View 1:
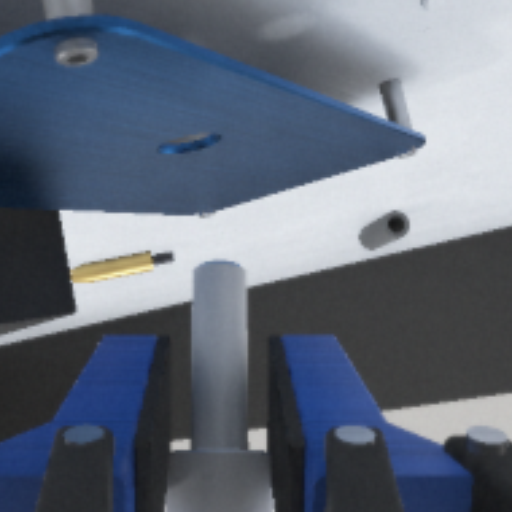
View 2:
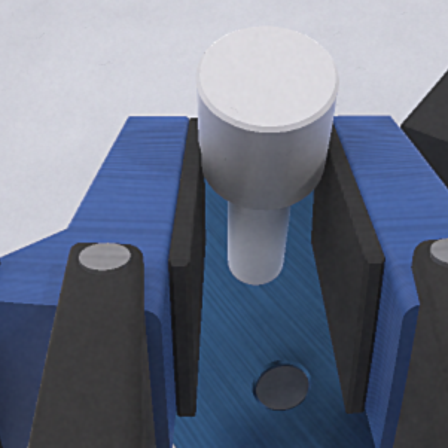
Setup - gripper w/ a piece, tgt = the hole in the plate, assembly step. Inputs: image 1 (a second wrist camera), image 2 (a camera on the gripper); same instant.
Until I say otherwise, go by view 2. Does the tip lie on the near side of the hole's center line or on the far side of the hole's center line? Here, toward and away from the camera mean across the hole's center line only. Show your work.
View 2: tip at (255, 262), hole at (281, 384)
View 1: tip at (219, 266), hole at (189, 144)
Let g be the gap along the axis, d the offset away from view 2's camera, and s the offset to the right in view 2
s ≈ 2.0 mm
In view 2 it looks 22.3 mm out along the axis: 0.48 g + 0.88 d - 0.01 s = 22.3
In view 1 it looks 22.5 mm out along the axis: 0.97 g + 0.24 d + 0.05 s = 22.5
Solving: g = 19.4 mm, d = 14.8 mm
So: far side

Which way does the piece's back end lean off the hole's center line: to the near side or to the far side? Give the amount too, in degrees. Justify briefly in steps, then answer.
Tip at (255, 262)
30 mm back along its center line: (261, 167)
If it were straight, that would be at (219, 140)
The difference has a component of 31.9 px to the near side
At about 4.58 px/mm, that's 31.9 / 4.58 = 7.0 mm
Its back end leans asin(7.0 / 30) = 13° that way, so its tip points to the far side
So: 13 deg to the near side

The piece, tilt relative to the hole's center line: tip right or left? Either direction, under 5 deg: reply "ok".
left
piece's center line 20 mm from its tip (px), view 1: (219, 379)
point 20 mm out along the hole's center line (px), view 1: (213, 262)
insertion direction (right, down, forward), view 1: [-0.20, -0.97, 0.15]
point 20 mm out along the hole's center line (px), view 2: (263, 330)
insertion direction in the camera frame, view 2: [0.20, 0.81, 0.54]
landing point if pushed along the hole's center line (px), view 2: (272, 320)
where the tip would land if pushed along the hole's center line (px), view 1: (198, 162)
